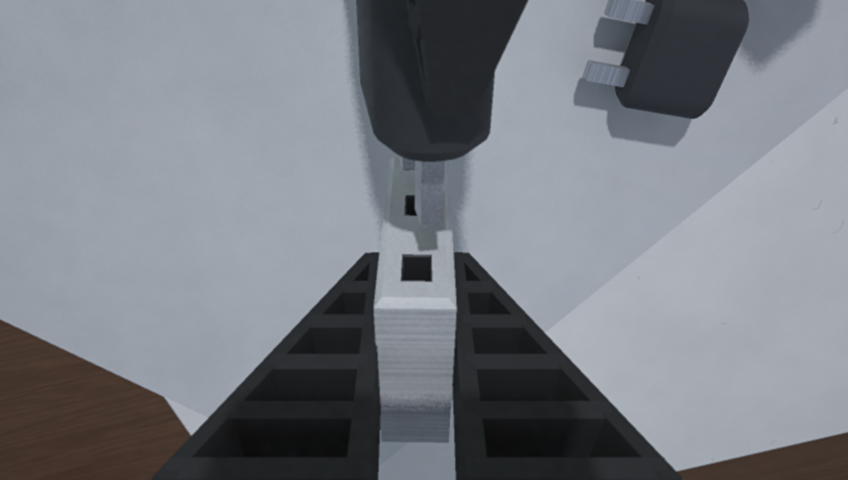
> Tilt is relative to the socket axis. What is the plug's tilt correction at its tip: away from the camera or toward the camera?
The tip needs 3° away from the camera.
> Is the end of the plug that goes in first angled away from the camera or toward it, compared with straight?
toward
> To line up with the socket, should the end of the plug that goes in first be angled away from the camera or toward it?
away
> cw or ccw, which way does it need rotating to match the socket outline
cw
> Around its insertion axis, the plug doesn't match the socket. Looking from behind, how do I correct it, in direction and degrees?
Clockwise by 10°
